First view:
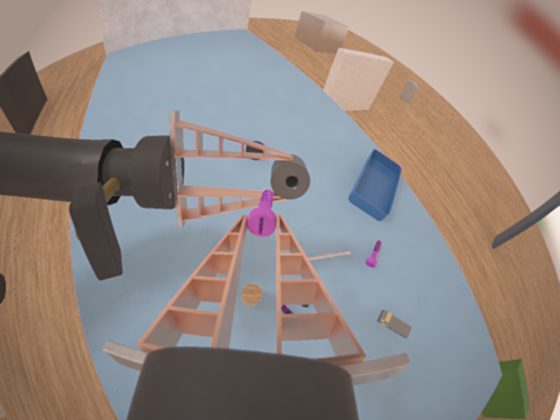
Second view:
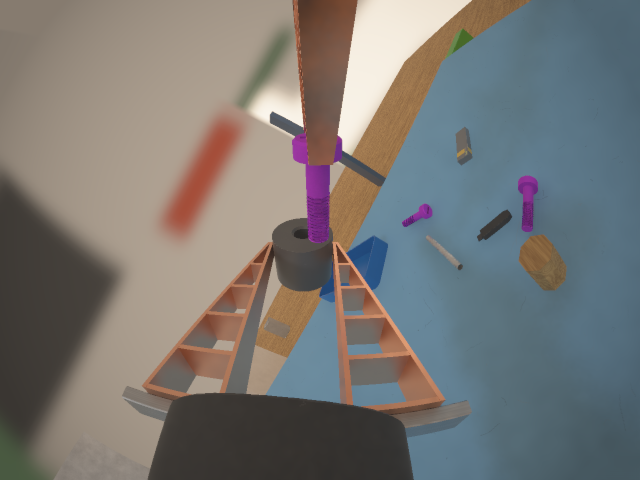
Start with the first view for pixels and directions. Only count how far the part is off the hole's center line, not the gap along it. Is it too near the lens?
No

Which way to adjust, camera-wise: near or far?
Near.

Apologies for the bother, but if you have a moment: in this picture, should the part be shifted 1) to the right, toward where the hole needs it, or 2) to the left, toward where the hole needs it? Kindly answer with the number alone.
1

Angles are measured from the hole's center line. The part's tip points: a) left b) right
b

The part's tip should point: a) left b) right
a
